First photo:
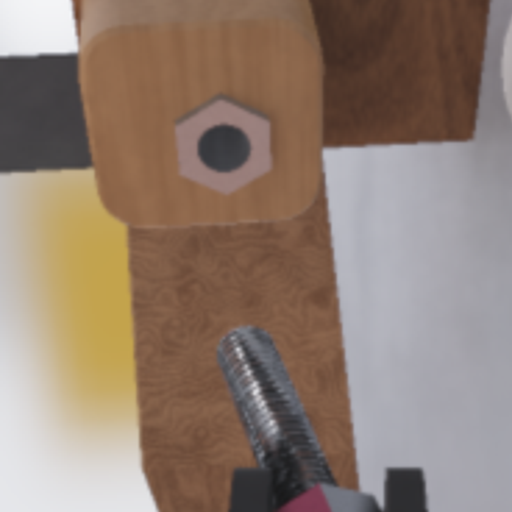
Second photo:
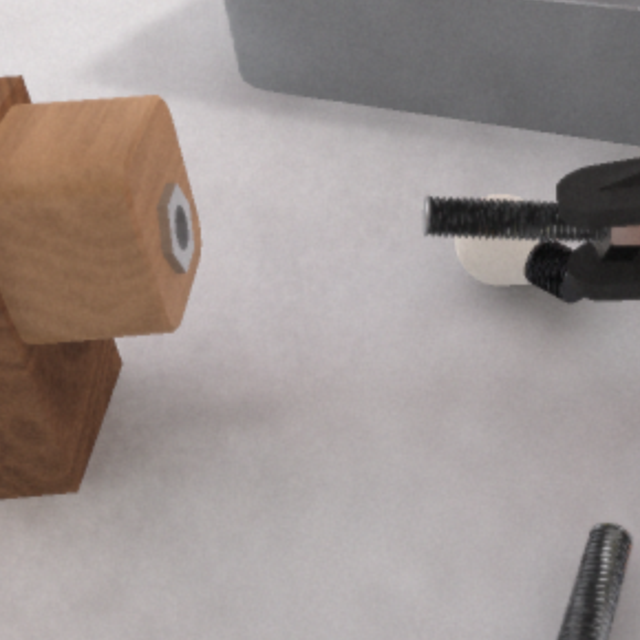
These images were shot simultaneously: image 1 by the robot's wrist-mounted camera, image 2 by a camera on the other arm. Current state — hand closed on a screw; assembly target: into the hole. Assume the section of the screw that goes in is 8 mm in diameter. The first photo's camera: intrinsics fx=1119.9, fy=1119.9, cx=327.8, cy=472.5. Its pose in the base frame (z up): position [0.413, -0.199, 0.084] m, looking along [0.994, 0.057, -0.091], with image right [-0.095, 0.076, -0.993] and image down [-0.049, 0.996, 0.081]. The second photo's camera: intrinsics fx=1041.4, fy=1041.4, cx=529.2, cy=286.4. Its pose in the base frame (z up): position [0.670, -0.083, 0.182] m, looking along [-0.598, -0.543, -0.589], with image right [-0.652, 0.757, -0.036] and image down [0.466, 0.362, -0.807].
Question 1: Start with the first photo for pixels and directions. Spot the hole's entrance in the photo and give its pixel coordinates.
(224, 148)

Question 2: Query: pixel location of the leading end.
(244, 349)

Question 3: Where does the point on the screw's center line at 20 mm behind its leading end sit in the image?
(285, 447)

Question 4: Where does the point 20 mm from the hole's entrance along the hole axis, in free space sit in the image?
(232, 222)

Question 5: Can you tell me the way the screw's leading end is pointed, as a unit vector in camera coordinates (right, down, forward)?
[-0.30, -0.66, 0.69]

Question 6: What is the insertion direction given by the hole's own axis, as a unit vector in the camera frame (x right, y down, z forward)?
[-0.12, -0.73, 0.67]

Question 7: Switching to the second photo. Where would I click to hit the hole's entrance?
(181, 228)

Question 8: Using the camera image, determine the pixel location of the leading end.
(424, 216)

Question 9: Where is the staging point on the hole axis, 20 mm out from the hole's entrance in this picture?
(290, 219)

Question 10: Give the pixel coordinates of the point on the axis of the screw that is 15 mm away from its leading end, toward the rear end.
(504, 219)

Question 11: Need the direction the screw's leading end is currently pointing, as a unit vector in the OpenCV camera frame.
[-0.98, -0.03, -0.20]

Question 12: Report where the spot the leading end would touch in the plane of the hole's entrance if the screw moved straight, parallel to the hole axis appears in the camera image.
(178, 235)

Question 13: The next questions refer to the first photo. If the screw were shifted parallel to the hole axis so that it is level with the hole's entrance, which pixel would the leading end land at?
(224, 164)

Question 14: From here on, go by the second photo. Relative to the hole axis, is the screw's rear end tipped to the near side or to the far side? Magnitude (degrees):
8 degrees to the far side

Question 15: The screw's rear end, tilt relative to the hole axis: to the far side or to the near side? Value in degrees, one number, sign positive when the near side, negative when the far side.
-8

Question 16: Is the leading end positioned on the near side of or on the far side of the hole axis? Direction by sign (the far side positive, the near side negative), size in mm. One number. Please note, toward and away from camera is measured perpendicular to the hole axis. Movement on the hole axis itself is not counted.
-2.4

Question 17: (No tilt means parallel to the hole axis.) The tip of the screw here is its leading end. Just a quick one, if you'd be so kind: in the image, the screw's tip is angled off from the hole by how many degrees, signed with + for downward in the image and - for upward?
-7°

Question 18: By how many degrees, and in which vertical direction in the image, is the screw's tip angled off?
7° up
